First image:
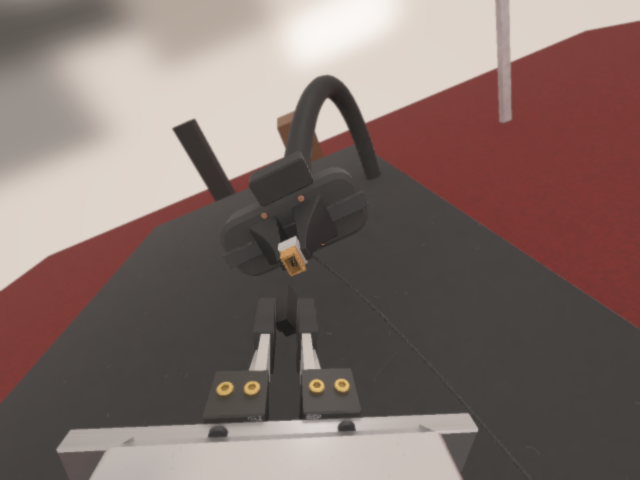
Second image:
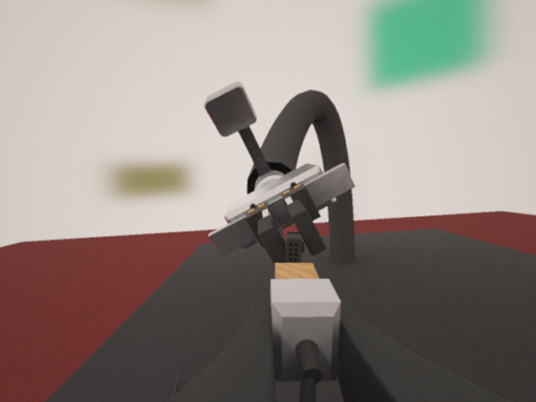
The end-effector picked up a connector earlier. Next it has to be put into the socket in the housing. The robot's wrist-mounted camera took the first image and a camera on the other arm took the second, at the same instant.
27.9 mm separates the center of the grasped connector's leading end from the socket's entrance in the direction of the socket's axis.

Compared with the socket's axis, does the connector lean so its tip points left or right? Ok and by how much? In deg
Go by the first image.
1 degree right
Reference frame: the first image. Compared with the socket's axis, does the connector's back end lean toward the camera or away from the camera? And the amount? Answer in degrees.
15 degrees away
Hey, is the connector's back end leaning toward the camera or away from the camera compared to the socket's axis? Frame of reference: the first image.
Away
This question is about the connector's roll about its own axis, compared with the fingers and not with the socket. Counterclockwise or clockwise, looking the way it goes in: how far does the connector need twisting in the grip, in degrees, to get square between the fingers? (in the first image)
clockwise, 30 degrees
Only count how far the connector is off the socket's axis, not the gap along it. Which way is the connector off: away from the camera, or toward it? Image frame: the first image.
away
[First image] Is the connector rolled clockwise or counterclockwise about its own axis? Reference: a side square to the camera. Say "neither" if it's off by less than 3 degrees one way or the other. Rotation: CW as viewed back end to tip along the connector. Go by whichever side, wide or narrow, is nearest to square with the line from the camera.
Counterclockwise
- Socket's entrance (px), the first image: [292, 264]
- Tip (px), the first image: [287, 291]
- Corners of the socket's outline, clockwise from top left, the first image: [283, 259], [293, 255], [301, 269], [292, 274]
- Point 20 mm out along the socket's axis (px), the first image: [292, 280]
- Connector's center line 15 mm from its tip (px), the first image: [286, 312]
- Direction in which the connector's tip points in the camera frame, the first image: [-0.05, -0.63, 0.78]
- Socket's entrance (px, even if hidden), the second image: [293, 286]
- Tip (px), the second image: [293, 252]
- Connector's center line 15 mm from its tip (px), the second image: [293, 247]
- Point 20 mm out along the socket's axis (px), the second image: [287, 259]
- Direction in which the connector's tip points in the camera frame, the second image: [-0.12, -0.05, -0.99]
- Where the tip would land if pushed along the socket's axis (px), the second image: [304, 288]
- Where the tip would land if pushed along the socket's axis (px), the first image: [288, 267]
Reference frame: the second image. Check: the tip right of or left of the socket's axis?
Right
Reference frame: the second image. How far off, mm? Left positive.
-3.0 mm
